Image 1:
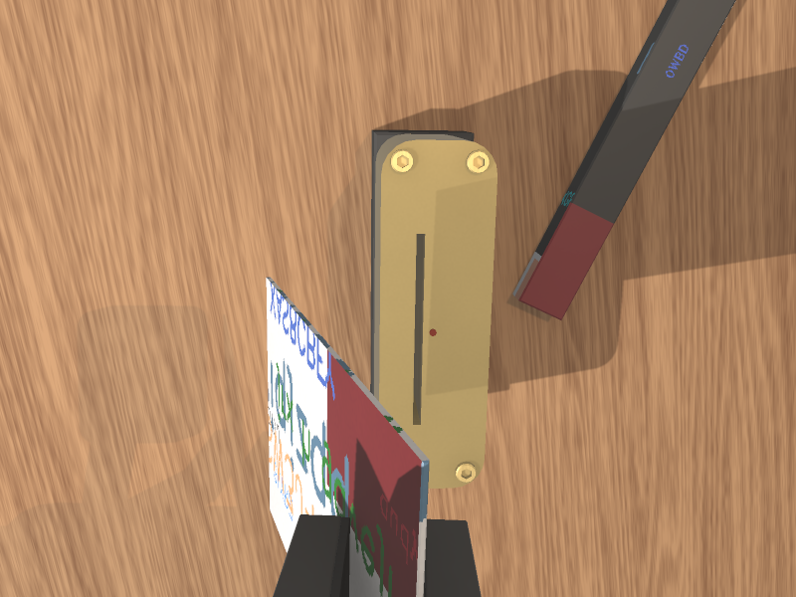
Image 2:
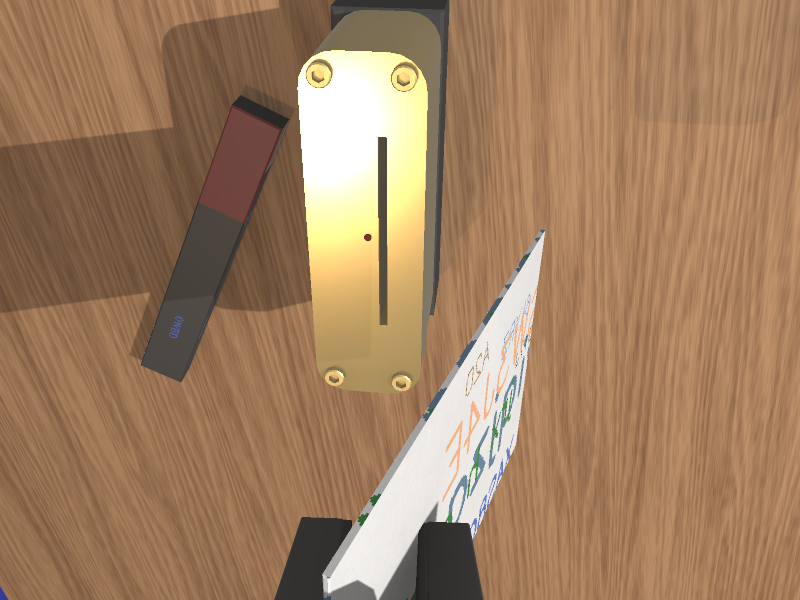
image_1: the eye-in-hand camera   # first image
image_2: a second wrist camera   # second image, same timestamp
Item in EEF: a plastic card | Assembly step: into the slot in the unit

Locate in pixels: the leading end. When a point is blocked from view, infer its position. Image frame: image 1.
(270, 397)

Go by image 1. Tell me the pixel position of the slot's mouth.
(418, 332)

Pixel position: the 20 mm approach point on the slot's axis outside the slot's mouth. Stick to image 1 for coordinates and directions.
(425, 355)

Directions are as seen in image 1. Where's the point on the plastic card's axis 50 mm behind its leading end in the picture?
(332, 515)

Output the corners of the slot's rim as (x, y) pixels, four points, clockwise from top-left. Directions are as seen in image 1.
(416, 234), (425, 234), (420, 424), (412, 424)

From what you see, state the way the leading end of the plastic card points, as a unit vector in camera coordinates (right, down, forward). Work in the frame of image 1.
[-0.35, -0.25, 0.90]

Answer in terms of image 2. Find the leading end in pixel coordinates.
(527, 346)

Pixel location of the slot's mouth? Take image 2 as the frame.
(382, 238)

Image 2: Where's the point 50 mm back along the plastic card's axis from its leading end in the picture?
(440, 514)

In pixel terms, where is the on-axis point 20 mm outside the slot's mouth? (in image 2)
(371, 276)

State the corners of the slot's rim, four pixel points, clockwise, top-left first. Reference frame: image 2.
(377, 137), (386, 137), (387, 325), (379, 324)

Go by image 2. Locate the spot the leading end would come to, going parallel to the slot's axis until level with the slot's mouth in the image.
(523, 243)

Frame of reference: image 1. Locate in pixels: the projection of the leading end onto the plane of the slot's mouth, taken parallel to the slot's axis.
(286, 336)

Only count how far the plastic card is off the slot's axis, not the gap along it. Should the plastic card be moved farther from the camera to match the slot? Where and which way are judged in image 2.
Yes

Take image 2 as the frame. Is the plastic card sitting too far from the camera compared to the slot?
No

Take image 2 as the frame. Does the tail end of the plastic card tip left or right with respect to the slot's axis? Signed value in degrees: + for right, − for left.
-17

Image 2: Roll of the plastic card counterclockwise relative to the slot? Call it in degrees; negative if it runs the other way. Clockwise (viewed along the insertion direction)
-1

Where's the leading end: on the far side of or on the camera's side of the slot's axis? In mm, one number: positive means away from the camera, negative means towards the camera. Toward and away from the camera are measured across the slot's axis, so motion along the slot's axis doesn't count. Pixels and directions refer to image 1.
0

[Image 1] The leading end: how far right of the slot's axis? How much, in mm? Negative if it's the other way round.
-37
